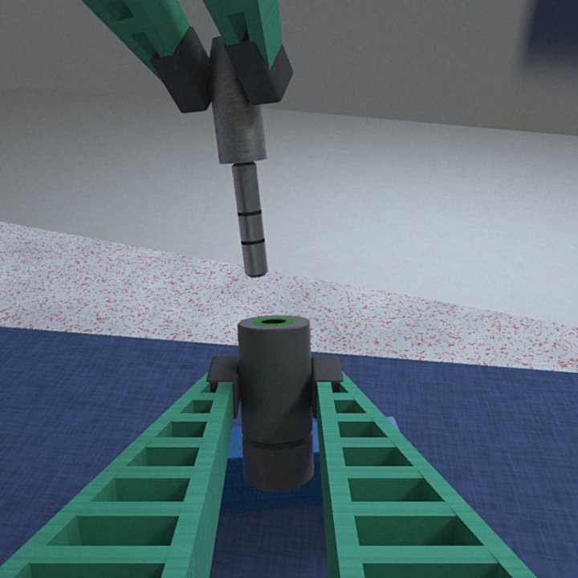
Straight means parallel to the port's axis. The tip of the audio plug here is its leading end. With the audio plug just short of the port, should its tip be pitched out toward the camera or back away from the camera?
Out toward the camera
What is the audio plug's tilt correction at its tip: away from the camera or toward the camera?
The tip needs 7° toward the camera.
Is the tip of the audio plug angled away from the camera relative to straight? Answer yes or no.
yes
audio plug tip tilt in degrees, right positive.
4
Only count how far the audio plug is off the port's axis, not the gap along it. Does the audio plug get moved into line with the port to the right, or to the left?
right
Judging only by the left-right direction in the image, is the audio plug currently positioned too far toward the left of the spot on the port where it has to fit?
Yes
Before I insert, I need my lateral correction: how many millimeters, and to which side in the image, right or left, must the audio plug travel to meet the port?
4 mm, right
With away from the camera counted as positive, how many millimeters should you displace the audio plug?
3 mm
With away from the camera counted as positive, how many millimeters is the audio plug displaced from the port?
-3 mm
